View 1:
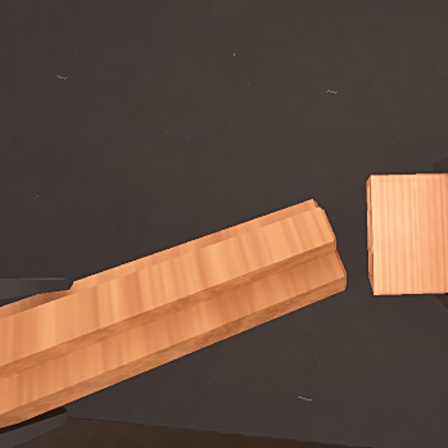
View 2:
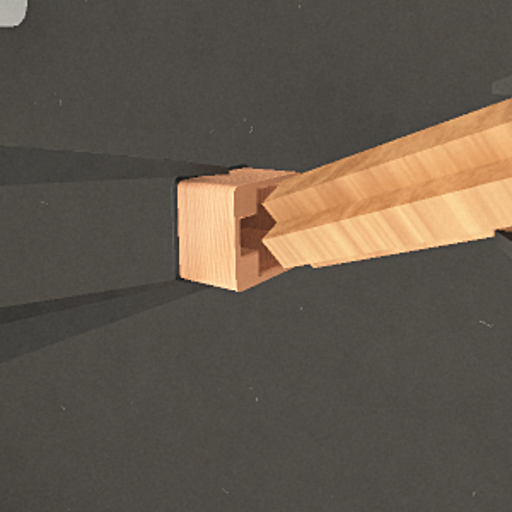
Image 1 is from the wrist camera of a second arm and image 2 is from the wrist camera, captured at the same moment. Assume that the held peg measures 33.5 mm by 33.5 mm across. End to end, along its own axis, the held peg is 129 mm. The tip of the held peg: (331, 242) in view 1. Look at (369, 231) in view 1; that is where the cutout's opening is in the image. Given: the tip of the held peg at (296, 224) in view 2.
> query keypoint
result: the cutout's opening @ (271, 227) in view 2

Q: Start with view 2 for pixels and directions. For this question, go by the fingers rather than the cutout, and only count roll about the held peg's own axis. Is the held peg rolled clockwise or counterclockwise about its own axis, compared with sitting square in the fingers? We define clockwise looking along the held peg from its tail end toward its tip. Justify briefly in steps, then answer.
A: Across its tip, its midline runs from (272, 194) to (319, 253)
Square in the fingers, that would run from (288, 185) to (305, 263)
So it's rolled about 31° counterclockwise
=> Counterclockwise
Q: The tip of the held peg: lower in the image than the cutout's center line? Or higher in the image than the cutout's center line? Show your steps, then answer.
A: Tip at (296, 224), cutout at (271, 227)
Gap along the axis ≈ 14.9 mm
Pushed straight in, it lands at (267, 220)
Its miss has a component of 6.9 px up in the image
Scale that way ≈ 2.51 px/mm
Offset = 6.9 / 2.51 = 2.7 mm
=> Higher
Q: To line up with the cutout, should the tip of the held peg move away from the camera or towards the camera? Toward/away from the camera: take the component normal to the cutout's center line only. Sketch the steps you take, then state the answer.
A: View 2: tip at (296, 224), cutout at (271, 227)
View 1: tip at (331, 242), cutout at (369, 231)
Let g be the gap along the axis, d the offset away from view 2's camera, and s the offset downward in view 2
s ≈ -2.7 mm
In view 2 it looks 9.2 mm out along the axis: 0.76 g + 0.65 d = 9.2
In view 1 it looks 14.8 mm out along the axis: 1.0 g + 0.04 d - 0.02 s = 14.8
Solving: g = 14.9 mm, d = -3.2 mm
=> Away
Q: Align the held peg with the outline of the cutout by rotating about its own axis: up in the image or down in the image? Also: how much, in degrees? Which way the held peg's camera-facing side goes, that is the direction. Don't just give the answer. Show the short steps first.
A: Across its tip, its midline runs from (272, 194) to (319, 253)
Matched to the cutout, that would run from (287, 186) to (306, 263)
So it's rolled about 29° down in the image
=> Up, 29 degrees
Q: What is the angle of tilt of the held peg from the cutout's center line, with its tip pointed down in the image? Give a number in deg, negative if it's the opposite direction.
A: 13
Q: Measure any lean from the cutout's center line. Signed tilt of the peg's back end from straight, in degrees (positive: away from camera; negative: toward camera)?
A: -17°
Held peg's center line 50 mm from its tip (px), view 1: (198, 292)
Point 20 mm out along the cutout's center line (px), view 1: (318, 233)
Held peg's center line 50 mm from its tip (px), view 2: (385, 200)
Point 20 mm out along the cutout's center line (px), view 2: (310, 233)
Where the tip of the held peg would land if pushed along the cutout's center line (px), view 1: (370, 241)
